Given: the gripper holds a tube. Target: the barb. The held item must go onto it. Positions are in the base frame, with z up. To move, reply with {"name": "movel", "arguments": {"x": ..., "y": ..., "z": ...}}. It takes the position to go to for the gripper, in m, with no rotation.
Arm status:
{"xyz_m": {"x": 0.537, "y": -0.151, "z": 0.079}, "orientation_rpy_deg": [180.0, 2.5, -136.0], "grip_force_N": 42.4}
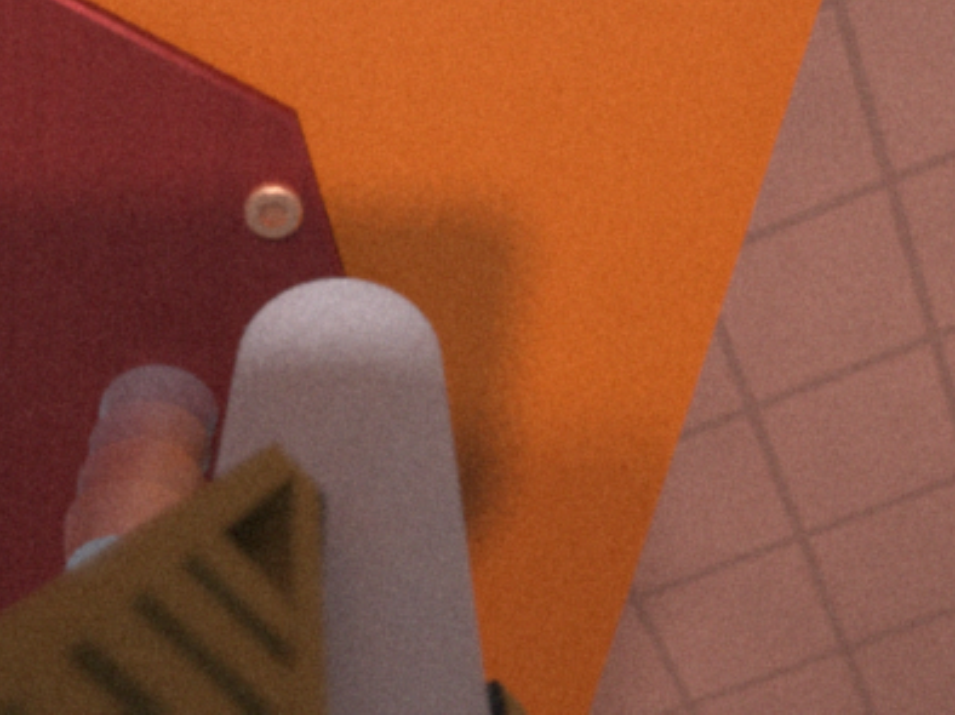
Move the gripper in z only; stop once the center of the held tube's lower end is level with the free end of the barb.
{"name": "movel", "arguments": {"x": 0.537, "y": -0.151, "z": 0.078}}
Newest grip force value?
42.4 N
